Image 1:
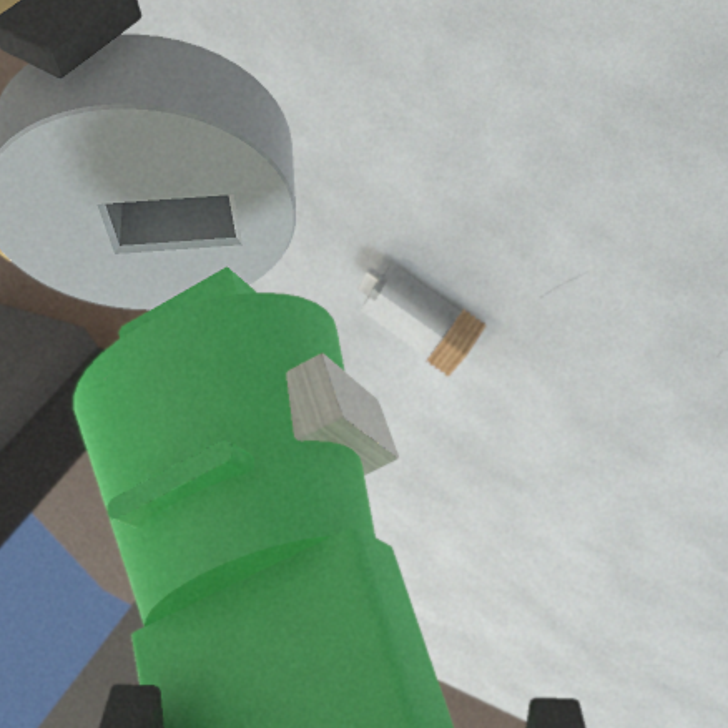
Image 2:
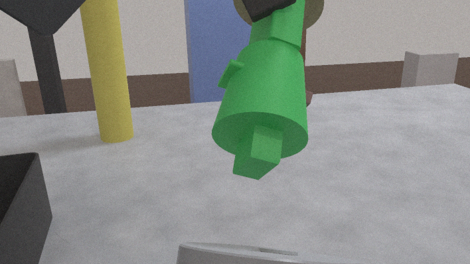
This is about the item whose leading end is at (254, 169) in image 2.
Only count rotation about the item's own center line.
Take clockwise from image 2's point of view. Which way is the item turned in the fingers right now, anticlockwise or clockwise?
clockwise
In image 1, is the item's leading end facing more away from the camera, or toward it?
away
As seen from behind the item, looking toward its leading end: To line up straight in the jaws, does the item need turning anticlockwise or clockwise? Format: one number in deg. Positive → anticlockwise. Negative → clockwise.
-27
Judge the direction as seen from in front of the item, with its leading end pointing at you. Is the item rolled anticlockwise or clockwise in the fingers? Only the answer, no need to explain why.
clockwise
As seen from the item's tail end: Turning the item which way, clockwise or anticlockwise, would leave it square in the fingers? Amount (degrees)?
clockwise, 27 degrees
